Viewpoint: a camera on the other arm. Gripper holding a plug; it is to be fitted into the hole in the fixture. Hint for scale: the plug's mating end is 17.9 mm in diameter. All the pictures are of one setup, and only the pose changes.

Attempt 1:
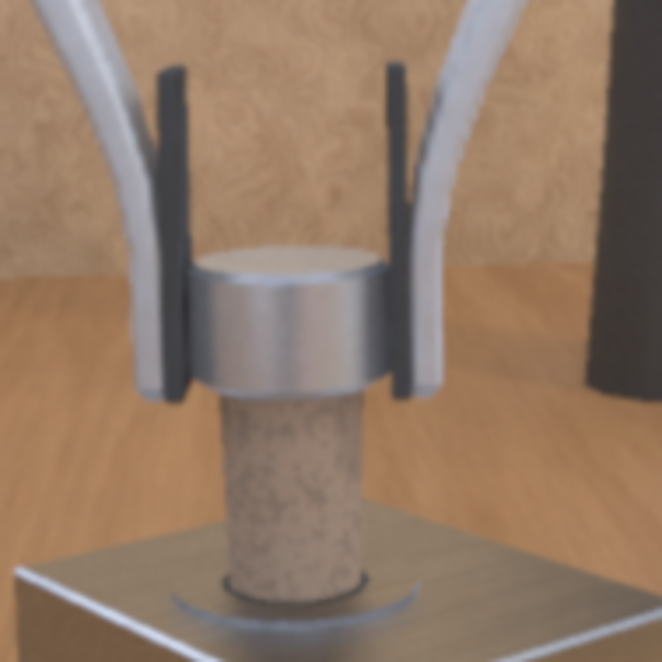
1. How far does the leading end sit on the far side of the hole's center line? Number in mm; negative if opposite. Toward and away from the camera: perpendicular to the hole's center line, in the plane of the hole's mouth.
0
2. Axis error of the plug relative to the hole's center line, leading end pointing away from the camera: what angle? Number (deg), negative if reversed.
0

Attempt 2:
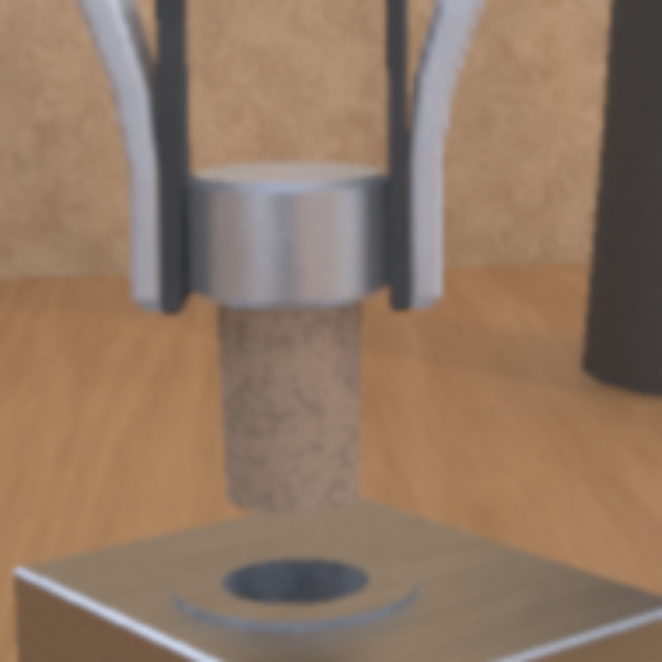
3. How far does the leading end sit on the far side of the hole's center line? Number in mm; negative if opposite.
0
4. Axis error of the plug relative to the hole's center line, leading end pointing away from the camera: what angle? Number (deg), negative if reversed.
0

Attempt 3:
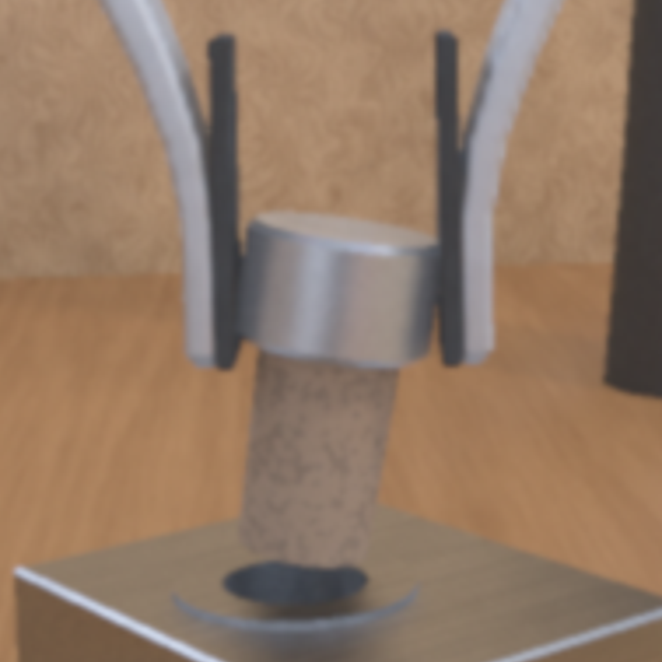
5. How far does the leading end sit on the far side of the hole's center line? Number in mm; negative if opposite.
2
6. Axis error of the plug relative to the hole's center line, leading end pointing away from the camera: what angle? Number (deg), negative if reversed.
0

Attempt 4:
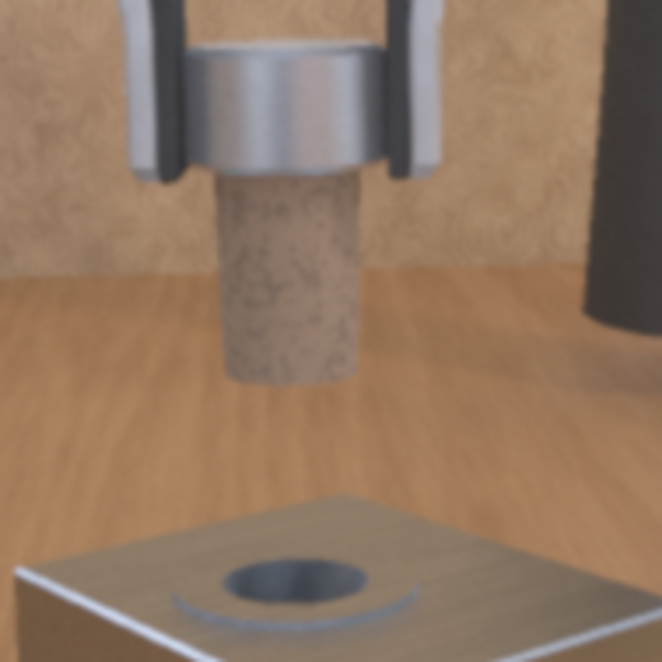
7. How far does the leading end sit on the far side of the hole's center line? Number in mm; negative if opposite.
0
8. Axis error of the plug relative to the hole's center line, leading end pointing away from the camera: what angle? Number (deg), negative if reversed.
0

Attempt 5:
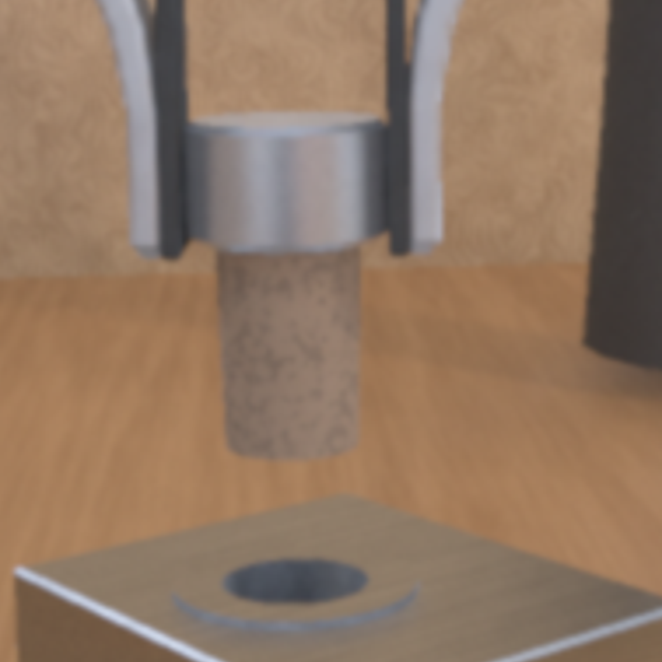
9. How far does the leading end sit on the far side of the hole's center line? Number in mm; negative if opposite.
0
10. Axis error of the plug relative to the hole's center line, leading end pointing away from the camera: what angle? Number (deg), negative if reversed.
0

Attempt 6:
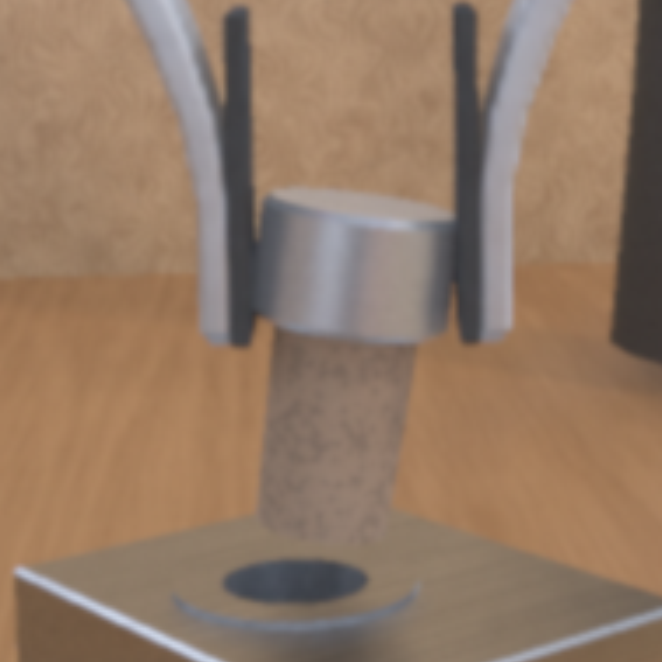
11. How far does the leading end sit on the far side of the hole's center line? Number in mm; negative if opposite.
0
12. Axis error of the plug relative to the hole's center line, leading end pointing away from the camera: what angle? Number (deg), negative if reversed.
0

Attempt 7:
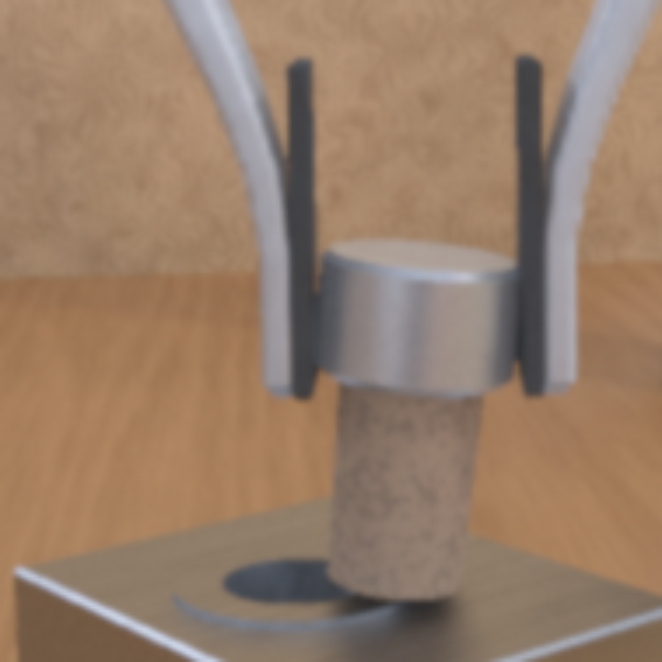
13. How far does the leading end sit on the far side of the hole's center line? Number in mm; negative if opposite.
-2
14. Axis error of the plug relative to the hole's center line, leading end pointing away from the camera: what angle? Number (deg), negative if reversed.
0
